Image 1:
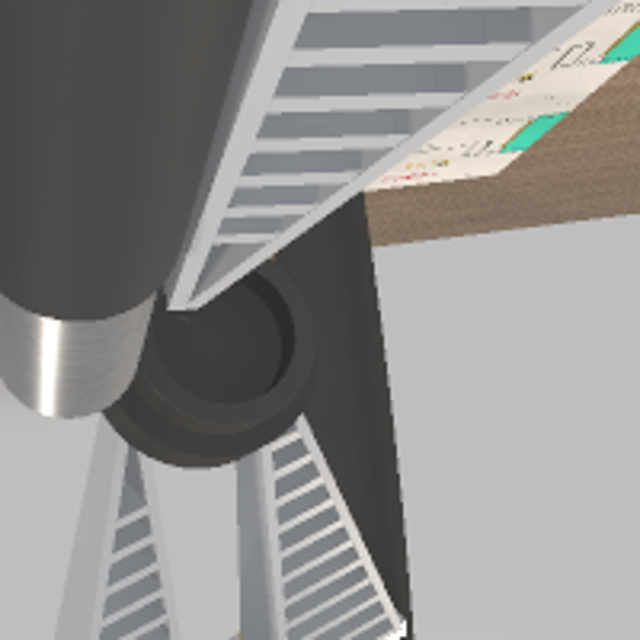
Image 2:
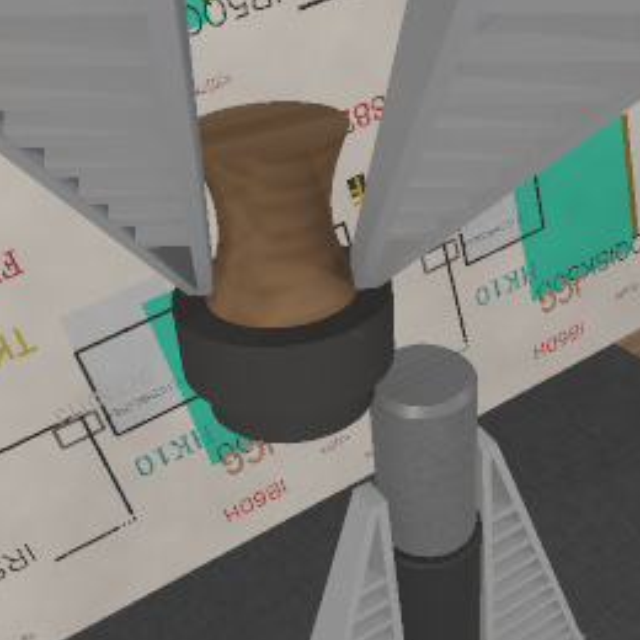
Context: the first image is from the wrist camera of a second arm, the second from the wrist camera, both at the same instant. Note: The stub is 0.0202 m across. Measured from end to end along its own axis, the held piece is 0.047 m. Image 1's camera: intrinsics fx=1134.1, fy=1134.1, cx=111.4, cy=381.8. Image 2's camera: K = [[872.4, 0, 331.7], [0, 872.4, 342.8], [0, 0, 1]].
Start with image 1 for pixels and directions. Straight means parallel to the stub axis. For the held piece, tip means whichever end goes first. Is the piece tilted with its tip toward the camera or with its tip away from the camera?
It's tilted 3.4° with its tip toward the camera.
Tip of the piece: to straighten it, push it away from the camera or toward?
Away
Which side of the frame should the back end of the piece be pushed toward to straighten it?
Right
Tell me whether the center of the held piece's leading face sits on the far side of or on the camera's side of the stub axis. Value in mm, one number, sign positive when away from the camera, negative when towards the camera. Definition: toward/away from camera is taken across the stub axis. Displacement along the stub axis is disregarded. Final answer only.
11.5
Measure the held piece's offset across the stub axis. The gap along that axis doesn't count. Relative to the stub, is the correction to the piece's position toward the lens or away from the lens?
Toward the lens
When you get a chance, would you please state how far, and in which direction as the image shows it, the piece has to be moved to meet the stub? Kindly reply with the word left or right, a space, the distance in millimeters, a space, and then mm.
left 21.3 mm
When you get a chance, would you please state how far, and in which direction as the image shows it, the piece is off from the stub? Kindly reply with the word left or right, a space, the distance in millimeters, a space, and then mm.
right 21.3 mm
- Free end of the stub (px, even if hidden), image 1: (66, 352)
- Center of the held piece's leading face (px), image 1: (224, 332)
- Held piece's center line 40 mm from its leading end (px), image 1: (168, 388)
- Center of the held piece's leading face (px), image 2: (292, 392)
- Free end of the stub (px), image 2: (421, 374)
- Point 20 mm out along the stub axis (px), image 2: (418, 284)
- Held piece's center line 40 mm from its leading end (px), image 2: (269, 170)
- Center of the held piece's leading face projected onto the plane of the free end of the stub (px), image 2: (296, 415)
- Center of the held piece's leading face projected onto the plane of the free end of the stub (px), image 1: (230, 319)
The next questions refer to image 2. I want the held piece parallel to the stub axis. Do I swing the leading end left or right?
Right
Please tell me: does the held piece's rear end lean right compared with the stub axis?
Yes
